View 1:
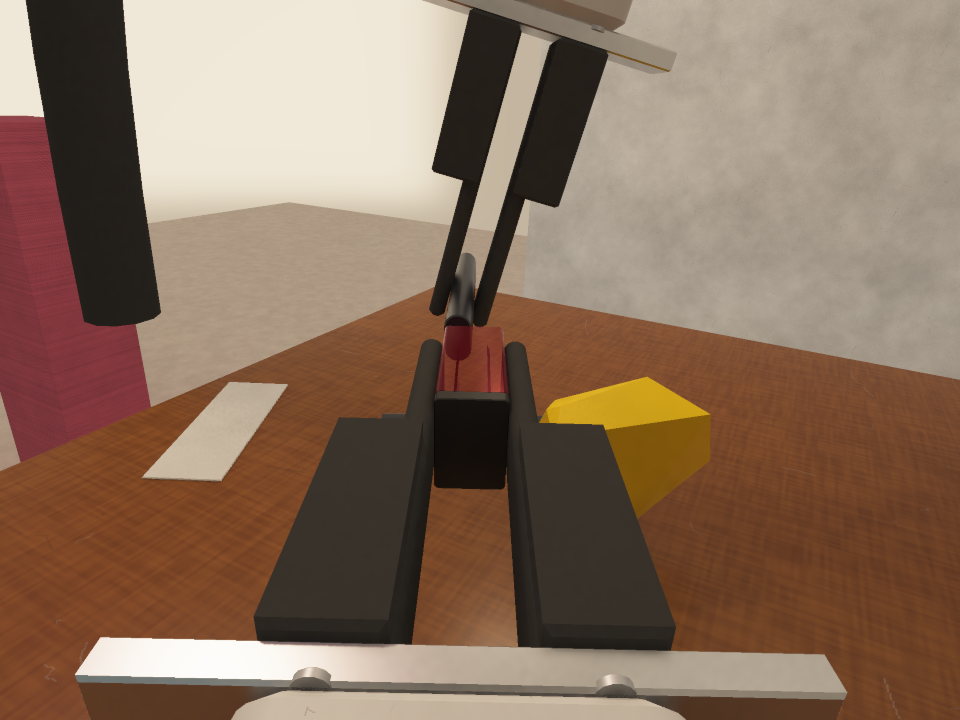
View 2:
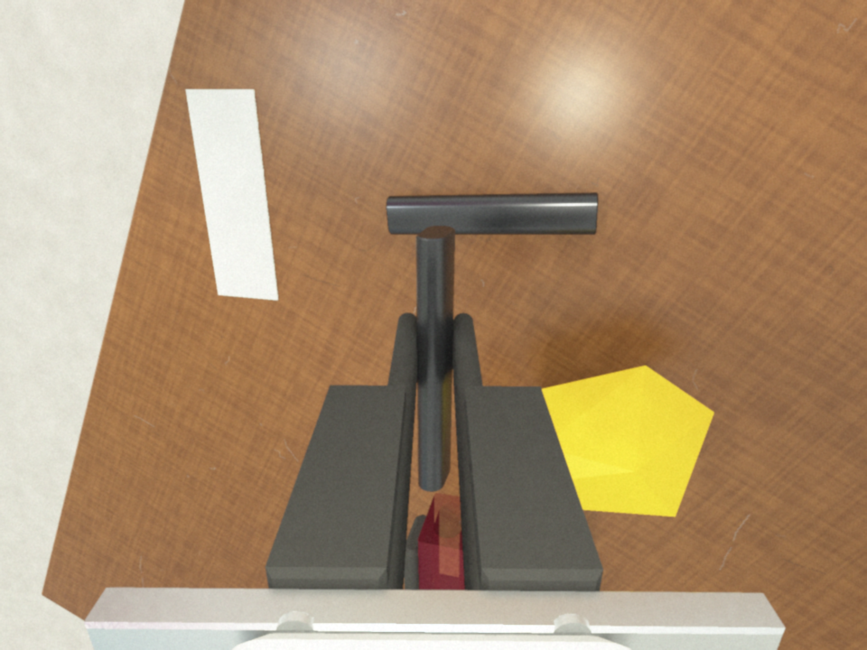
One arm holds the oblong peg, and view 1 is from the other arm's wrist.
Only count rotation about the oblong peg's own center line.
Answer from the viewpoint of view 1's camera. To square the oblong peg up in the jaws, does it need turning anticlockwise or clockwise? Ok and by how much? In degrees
16° clockwise

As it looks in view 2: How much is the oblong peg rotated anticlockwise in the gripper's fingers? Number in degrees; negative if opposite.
-16
